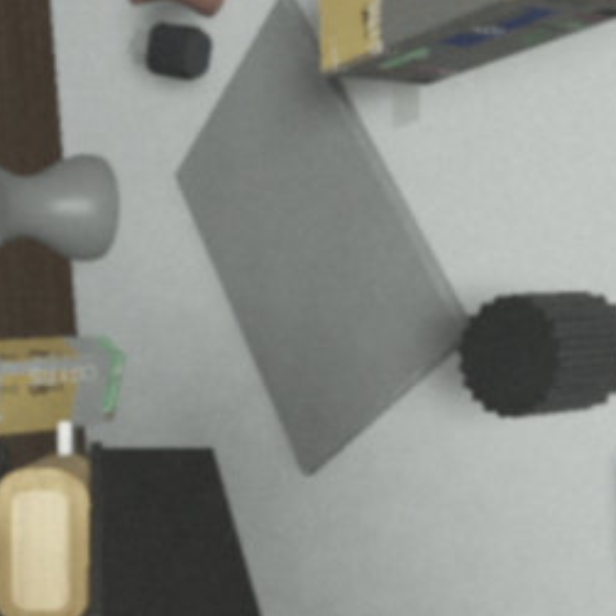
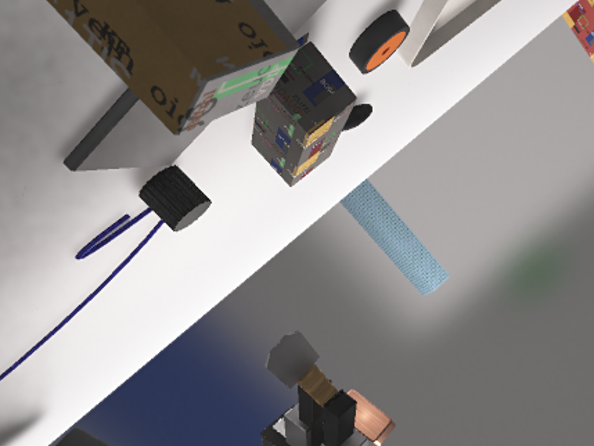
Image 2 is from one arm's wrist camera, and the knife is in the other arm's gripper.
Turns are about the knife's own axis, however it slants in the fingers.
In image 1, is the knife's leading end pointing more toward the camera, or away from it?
away
